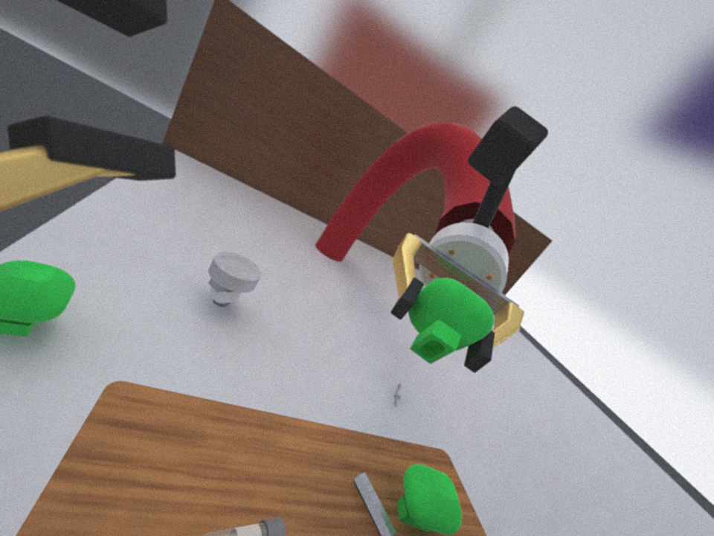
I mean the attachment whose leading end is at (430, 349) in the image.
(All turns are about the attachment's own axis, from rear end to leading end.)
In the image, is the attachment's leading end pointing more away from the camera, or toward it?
Toward
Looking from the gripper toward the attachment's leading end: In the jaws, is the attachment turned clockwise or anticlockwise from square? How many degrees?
Anticlockwise, 1 deg
